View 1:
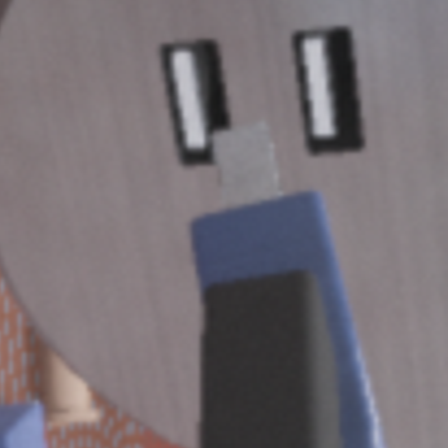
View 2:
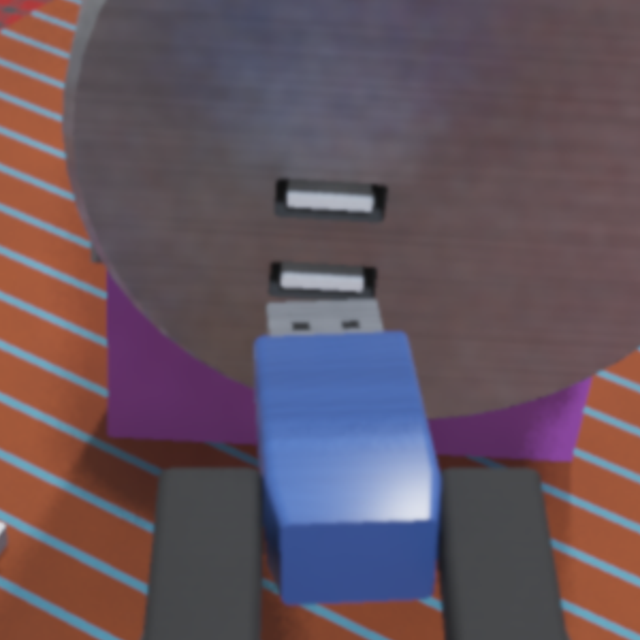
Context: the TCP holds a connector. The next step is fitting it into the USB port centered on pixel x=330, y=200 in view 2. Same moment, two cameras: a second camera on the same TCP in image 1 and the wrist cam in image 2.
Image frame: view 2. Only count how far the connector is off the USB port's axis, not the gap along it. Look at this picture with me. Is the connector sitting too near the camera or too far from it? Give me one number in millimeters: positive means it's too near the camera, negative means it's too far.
-6.1 mm
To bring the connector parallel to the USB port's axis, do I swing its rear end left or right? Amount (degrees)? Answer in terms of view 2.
4 degrees left
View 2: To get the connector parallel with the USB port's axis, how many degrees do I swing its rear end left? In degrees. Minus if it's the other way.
4
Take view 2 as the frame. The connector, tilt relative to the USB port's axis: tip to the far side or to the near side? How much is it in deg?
8 degrees to the far side
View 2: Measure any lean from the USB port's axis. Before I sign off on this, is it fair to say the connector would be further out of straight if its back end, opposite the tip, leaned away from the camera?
No
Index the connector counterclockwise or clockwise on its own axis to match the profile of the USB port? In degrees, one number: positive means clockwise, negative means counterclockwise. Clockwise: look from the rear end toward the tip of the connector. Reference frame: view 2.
4
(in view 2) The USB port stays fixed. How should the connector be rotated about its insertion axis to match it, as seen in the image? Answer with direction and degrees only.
clockwise 4 degrees
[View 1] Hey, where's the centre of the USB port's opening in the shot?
(328, 92)
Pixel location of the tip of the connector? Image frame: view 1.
(252, 184)
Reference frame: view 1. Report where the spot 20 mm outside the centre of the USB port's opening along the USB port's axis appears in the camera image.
(327, 227)
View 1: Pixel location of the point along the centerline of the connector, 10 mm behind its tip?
(267, 260)
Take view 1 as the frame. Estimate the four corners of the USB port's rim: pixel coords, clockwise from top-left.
(290, 31), (351, 25), (365, 151), (306, 156)
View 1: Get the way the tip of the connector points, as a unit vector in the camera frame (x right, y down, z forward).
[-0.12, -0.66, 0.74]
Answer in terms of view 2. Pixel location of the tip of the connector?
(321, 318)
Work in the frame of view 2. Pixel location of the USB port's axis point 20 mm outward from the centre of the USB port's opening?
(332, 307)
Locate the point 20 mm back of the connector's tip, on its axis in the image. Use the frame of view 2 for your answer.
(336, 415)
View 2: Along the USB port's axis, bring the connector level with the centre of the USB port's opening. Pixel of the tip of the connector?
(321, 245)
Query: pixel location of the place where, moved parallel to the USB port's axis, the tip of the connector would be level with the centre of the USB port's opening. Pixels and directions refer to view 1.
(257, 93)
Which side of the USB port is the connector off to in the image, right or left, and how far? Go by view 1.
Left, 6.2 mm
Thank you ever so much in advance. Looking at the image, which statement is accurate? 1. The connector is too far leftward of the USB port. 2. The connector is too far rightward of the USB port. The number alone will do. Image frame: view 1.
1
